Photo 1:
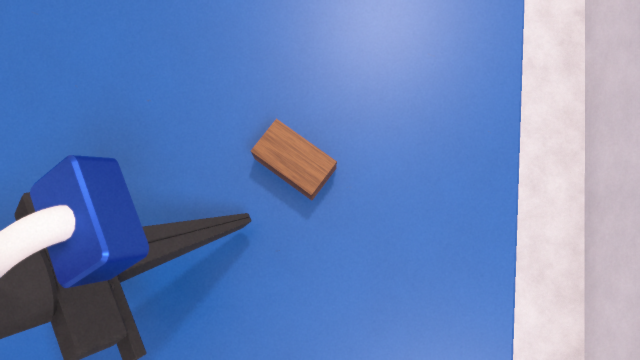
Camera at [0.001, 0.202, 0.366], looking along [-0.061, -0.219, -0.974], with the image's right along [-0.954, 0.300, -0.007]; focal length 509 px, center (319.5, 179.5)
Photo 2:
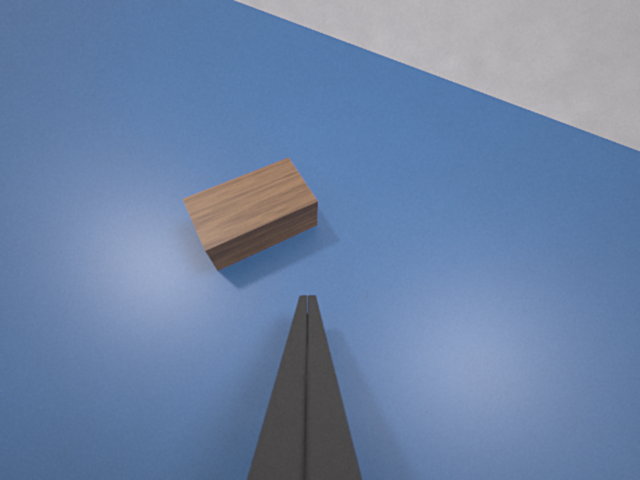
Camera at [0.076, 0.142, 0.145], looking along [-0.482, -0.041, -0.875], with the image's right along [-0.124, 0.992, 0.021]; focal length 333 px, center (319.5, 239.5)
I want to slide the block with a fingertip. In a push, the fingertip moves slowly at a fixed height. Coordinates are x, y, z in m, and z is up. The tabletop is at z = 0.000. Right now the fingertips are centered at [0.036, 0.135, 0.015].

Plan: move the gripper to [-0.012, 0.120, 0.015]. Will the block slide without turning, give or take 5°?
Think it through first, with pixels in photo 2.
The push goes from [307, 307] to [290, 205].
In photo 2, it goes mostly up.
The center of mass is at [253, 212]. Projected to the push's height, it's at [252, 207].
The push's line passes right of the center of mass.
Pushing up, right of the center of mass, turns it counterclockwise.
Answer: No.

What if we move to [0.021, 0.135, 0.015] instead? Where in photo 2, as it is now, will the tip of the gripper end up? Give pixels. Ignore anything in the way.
[312, 273]

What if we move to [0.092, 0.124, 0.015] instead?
[250, 470]

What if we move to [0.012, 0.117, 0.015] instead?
[275, 250]
